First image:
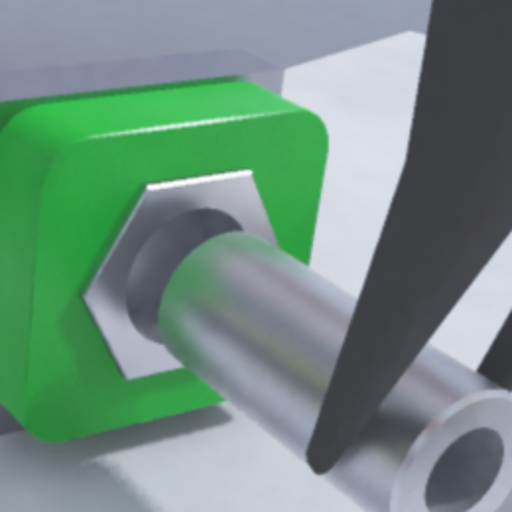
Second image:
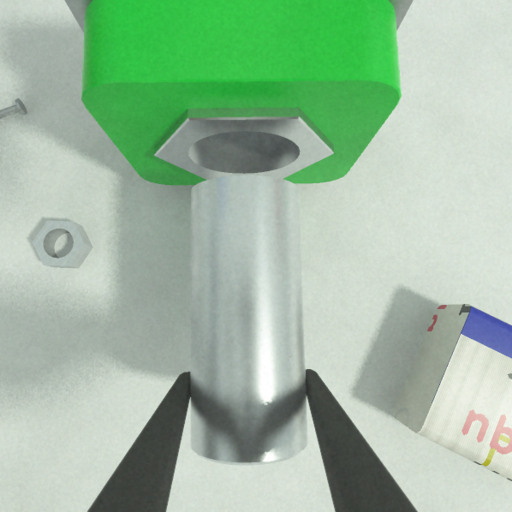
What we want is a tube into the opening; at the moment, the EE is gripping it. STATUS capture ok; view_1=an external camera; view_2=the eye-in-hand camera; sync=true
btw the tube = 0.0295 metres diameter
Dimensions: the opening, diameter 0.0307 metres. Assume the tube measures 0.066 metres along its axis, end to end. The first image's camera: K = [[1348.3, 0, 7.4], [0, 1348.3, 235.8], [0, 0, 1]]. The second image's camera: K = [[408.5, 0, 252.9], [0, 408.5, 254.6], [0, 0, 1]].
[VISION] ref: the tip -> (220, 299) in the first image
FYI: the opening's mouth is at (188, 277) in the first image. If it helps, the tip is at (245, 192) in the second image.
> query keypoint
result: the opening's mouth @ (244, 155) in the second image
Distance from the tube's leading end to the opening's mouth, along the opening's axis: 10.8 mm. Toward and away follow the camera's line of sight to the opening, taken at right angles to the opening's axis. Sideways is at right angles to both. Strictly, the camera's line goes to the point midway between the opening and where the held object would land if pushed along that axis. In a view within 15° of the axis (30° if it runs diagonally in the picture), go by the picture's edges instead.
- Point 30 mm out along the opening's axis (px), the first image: (281, 343)
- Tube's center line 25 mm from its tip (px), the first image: (301, 357)
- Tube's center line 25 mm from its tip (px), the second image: (246, 283)
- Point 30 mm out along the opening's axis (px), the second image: (246, 262)
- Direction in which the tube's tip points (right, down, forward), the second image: [-0.02, -0.99, 0.13]
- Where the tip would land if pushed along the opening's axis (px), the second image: (244, 155)
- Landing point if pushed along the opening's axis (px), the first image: (188, 277)
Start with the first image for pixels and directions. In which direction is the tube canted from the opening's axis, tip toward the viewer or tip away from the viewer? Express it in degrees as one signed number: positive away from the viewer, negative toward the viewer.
0
